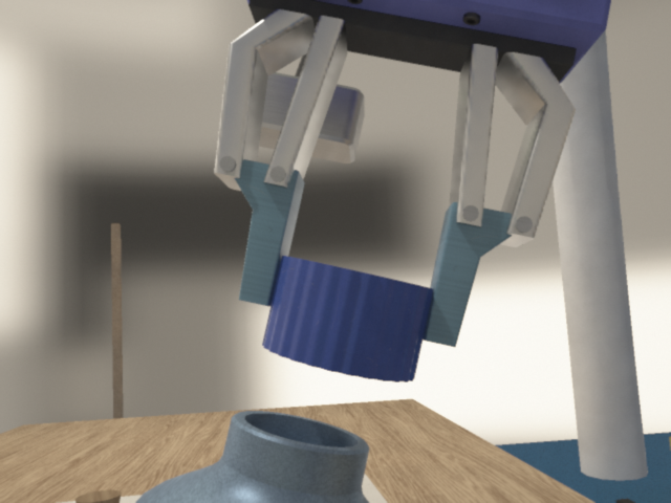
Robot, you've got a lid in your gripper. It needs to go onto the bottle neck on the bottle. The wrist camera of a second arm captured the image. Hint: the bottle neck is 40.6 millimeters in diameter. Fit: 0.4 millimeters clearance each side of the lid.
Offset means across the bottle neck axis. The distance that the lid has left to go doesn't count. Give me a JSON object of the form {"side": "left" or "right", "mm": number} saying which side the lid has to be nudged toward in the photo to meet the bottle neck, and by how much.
{"side": "left", "mm": 6.2}

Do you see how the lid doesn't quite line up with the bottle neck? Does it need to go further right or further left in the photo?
It needs to go further left.

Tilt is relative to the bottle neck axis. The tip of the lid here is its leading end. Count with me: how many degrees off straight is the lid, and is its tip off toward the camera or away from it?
3 degrees, away from the camera.

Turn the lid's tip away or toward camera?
toward
